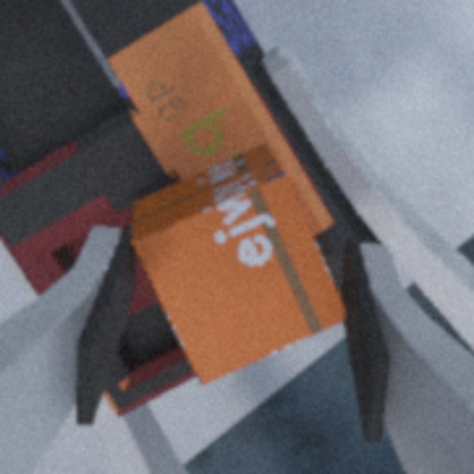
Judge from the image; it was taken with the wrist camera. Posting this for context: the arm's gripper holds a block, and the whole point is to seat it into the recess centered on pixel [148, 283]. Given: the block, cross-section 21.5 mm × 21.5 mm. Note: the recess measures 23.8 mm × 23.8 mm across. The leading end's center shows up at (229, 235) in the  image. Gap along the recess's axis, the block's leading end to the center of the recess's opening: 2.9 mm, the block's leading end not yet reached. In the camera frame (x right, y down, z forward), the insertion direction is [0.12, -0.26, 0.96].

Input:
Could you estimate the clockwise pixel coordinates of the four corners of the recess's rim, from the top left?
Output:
(46, 255), (171, 183), (251, 312), (127, 378)

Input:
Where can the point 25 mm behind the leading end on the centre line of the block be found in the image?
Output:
(242, 281)

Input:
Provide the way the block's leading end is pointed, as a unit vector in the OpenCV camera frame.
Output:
[-0.10, -0.22, 0.97]

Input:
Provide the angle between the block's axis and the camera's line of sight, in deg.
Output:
14°

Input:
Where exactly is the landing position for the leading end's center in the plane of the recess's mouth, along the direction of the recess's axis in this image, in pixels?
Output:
(232, 230)

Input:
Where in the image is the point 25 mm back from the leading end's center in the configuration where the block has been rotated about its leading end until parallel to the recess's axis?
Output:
(200, 288)

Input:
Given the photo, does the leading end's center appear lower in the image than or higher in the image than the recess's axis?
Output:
higher

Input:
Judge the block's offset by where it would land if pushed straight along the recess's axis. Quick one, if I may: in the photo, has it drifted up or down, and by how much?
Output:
Up, 9 mm

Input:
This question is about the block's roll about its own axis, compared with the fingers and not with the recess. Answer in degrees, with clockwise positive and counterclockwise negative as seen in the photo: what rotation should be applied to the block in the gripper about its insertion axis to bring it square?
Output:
+28°

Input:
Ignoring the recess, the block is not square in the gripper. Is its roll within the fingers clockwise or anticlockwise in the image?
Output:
Anticlockwise

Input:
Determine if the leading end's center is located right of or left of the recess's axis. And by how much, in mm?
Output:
right, 13 mm

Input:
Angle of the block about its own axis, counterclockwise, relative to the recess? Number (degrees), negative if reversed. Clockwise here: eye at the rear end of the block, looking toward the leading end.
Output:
-7

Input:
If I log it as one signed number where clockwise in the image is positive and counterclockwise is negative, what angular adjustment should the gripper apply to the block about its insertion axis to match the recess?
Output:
-7°

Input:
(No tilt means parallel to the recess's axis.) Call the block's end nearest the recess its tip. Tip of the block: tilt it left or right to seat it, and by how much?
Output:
Right by 12°

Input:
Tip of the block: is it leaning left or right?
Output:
Left.
